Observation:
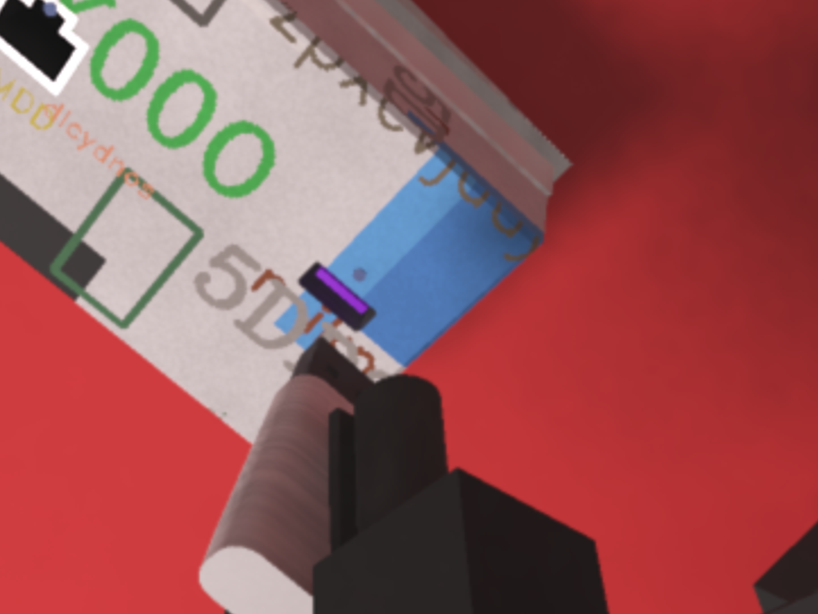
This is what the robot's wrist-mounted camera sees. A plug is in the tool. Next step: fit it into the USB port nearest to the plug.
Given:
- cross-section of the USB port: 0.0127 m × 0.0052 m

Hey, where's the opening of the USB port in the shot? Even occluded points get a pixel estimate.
[337, 297]
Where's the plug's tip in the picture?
[343, 373]
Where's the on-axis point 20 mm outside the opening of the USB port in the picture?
[311, 358]
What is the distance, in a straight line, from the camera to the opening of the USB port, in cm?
17.4 cm
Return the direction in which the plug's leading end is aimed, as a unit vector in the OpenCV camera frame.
[0.23, -0.55, 0.80]
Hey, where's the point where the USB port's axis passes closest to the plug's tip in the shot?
[303, 378]
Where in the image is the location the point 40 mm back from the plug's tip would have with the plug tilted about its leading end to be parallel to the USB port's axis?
[276, 557]
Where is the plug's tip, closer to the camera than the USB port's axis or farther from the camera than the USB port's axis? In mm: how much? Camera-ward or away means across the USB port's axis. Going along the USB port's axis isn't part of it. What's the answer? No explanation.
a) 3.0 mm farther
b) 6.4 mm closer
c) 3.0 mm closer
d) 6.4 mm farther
c
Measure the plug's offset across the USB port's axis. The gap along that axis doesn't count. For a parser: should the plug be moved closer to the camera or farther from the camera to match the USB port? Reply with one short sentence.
It should be moved farther from the camera.
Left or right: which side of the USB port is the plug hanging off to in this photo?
right
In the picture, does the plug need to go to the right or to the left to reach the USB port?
It needs to go to the left.
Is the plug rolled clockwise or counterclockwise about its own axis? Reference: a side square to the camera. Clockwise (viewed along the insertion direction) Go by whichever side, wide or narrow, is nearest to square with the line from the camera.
Clockwise
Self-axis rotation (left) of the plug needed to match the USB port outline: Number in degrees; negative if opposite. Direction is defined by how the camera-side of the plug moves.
1.7
